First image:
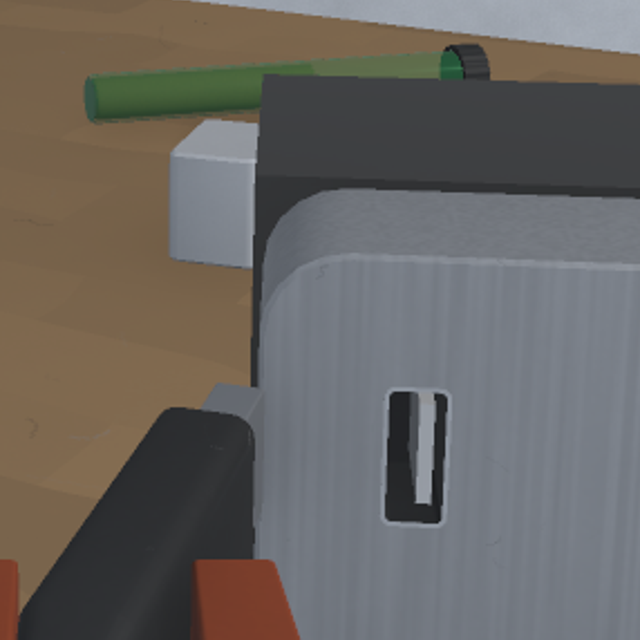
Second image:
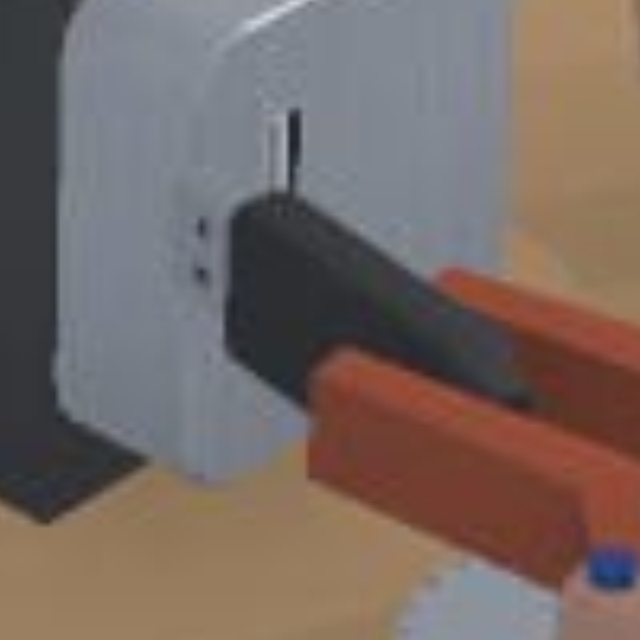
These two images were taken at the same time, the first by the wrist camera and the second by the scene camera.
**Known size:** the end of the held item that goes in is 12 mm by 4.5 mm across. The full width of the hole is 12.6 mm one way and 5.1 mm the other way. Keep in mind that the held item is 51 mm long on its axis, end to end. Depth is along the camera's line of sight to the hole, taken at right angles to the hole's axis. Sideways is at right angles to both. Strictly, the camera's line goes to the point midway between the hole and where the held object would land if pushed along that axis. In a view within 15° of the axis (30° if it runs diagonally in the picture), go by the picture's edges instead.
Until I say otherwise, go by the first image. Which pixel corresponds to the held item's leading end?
[239, 447]
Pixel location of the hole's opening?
[415, 457]
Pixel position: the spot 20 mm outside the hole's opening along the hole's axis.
[430, 571]
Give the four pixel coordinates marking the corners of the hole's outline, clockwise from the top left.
[389, 390], [447, 393], [441, 524], [384, 521]
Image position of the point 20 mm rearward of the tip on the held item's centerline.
[179, 550]
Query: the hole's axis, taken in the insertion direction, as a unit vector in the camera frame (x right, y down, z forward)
[0.11, -0.23, 0.97]
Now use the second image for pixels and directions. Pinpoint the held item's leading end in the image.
[187, 221]
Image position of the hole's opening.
[283, 167]
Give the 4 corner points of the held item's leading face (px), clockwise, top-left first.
[170, 175], [206, 162], [204, 267], [168, 281]
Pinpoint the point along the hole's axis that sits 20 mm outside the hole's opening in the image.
[430, 235]
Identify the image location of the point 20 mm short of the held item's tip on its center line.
[305, 305]
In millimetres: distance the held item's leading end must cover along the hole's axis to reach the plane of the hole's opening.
0.6 mm
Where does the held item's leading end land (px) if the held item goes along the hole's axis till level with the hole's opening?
[182, 219]
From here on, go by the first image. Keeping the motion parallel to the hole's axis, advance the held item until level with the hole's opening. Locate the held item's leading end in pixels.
[239, 444]
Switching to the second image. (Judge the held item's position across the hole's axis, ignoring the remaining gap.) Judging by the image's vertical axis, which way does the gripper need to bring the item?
Up
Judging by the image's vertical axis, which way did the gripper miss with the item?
Down
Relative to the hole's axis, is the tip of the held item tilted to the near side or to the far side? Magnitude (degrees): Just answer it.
10° to the far side
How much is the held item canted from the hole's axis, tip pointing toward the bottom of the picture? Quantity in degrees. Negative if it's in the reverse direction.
-7
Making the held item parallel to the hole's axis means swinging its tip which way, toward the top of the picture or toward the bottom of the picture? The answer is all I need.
Down
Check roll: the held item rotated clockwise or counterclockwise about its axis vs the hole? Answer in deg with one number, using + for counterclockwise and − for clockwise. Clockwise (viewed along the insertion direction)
0
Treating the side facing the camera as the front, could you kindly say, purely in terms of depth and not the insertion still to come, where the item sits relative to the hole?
In front of it
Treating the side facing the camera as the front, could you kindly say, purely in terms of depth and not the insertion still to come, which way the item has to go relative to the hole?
Toward the back
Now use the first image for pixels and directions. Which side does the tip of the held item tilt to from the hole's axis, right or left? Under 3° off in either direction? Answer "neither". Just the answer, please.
Right
